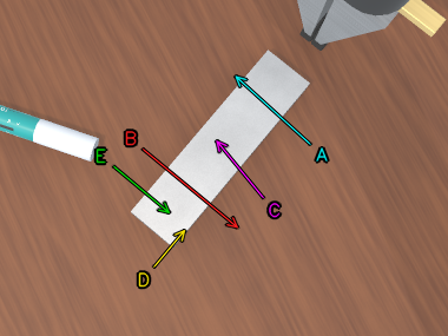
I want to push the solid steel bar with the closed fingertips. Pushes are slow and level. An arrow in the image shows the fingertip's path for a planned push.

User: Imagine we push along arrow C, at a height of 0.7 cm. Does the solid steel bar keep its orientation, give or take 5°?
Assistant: Yes

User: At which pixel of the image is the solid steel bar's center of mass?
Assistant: (220, 148)

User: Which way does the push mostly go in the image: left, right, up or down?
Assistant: up

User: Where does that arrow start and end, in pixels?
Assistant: From (263, 197) to (217, 141)
